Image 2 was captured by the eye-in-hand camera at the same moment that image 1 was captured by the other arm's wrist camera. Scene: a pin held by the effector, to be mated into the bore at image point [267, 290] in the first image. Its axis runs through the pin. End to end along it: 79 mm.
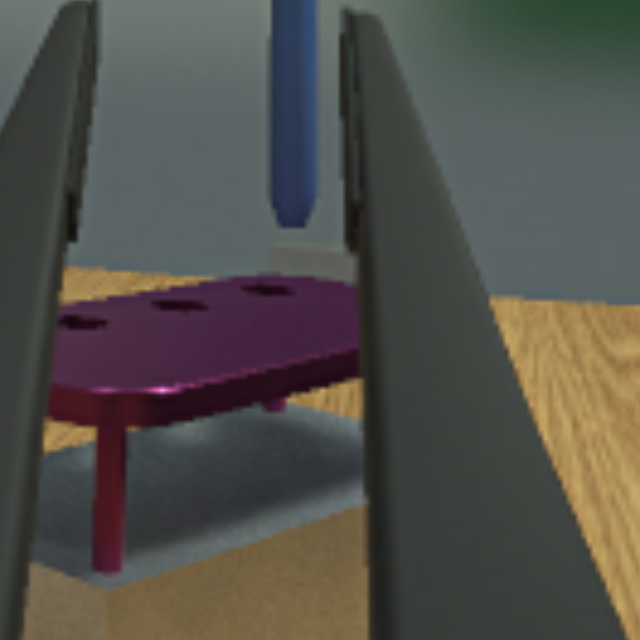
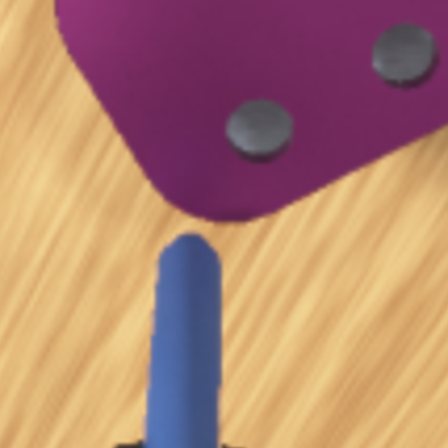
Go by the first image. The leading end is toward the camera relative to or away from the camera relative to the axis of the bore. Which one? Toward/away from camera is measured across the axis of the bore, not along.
Away

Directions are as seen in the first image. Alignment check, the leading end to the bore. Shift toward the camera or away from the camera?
Toward

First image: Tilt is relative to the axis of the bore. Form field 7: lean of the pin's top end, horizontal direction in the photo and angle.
Left, 3°

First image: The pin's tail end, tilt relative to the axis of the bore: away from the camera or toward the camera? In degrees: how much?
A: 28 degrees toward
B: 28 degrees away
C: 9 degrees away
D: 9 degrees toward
C

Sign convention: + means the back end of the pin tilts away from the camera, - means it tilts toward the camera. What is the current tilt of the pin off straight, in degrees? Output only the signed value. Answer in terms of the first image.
+9
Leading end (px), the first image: (292, 227)
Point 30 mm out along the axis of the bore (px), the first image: (276, 142)
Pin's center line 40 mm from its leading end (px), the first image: (293, 39)
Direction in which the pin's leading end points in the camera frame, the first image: [-0.01, 1.00, -0.09]
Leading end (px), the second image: (190, 246)
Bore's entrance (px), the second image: (260, 131)
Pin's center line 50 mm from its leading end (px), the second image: (182, 434)
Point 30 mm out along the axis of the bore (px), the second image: (269, 187)
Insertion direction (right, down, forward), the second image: [0.00, -0.52, 0.85]
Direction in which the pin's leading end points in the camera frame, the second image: [0.02, -0.65, 0.76]
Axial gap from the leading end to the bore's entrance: 10.1 mm
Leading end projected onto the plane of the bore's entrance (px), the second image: (190, 225)
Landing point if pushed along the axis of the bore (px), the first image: (290, 274)

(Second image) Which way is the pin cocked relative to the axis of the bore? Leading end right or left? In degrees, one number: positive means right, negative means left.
1
